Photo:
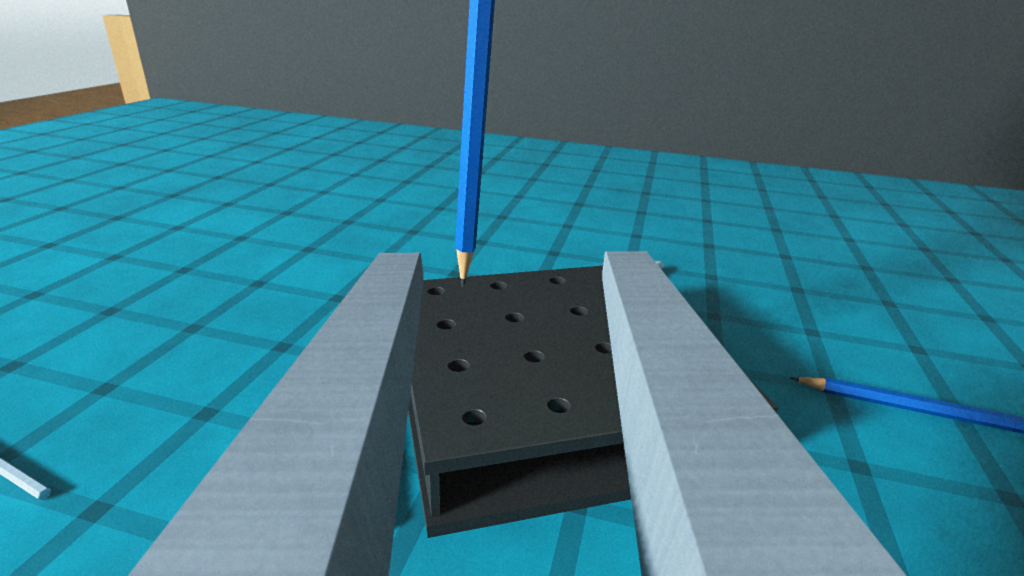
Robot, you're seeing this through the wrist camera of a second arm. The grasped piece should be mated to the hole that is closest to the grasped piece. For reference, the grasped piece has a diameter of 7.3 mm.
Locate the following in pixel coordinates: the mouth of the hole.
(458, 365)

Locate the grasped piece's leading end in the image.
(462, 286)

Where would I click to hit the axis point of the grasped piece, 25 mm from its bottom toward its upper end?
(467, 221)

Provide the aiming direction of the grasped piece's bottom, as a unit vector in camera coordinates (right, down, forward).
[-0.10, 0.88, 0.46]

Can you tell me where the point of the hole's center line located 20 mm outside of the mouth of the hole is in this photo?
(458, 321)

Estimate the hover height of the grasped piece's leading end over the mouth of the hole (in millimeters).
37

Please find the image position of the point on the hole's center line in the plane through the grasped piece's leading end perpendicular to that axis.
(458, 282)

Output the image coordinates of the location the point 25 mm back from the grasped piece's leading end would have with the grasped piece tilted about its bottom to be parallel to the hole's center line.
(462, 221)

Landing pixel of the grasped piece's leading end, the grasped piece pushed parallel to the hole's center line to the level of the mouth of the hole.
(462, 369)

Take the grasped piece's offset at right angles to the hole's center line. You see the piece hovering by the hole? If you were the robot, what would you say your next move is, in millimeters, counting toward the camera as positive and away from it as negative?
-3 mm

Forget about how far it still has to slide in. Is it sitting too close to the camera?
Yes

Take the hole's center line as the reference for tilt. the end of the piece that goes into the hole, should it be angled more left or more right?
right

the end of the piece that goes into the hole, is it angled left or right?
left
